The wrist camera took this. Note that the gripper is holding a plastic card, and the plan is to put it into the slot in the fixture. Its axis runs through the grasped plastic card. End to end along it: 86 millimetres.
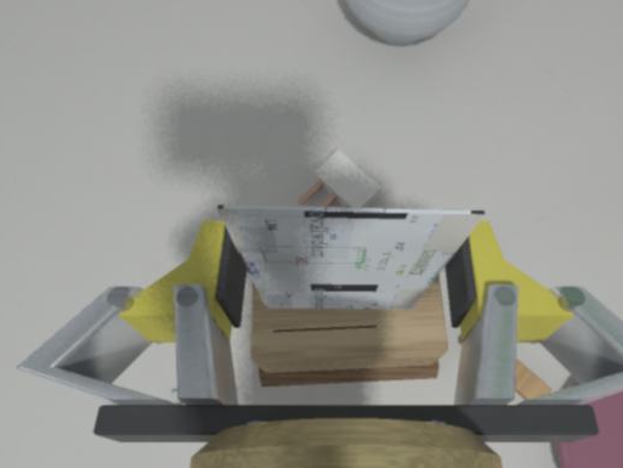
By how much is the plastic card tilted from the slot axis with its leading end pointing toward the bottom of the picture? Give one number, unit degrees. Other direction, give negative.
-1.5
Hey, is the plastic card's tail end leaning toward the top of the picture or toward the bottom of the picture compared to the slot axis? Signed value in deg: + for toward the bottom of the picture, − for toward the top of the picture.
1.5
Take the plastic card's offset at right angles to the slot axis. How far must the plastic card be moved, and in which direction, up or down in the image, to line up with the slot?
7.6 mm up
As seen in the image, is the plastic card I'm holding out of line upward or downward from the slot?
downward
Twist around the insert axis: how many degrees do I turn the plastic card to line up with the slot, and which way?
2.8°, counterclockwise
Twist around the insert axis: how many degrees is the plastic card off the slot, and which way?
2.8°, clockwise
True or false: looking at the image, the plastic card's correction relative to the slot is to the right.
False
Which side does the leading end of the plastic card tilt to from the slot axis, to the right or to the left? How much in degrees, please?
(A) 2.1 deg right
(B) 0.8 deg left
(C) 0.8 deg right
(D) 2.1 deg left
D
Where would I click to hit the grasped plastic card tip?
[338, 307]
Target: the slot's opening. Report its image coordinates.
[325, 328]
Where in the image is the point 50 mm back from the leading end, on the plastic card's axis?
[344, 265]
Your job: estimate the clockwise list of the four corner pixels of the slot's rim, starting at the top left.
[274, 329], [375, 325], [375, 327], [274, 332]
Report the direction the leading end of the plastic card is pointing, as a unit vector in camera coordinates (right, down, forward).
[-0.05, 0.34, 0.94]
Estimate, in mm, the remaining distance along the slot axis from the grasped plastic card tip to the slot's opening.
Can't tell exactly when looking along the axis: roughly 64 to 90 mm. A side view would settle it.
